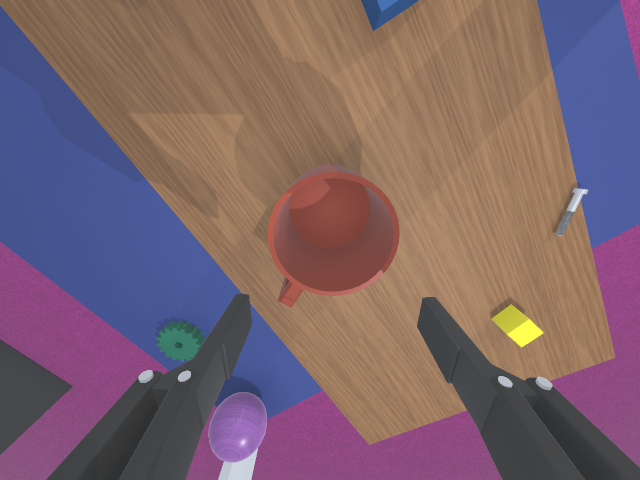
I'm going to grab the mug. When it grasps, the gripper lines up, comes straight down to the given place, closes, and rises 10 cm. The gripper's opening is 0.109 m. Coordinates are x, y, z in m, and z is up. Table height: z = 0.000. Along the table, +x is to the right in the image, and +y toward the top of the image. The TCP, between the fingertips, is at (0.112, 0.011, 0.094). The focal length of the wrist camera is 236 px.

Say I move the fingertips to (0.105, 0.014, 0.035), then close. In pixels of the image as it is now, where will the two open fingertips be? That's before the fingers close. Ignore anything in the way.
(261, 264) and (385, 266)

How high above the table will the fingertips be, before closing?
0.035 m

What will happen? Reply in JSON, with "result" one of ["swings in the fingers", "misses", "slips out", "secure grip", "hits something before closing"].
{"result": "secure grip"}

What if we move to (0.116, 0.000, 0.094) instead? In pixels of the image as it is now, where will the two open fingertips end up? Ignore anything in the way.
(258, 323) and (423, 326)

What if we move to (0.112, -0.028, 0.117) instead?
(247, 385) and (424, 388)

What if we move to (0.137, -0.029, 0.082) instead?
(293, 343) and (437, 345)

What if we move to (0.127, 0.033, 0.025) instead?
(286, 240) and (409, 242)
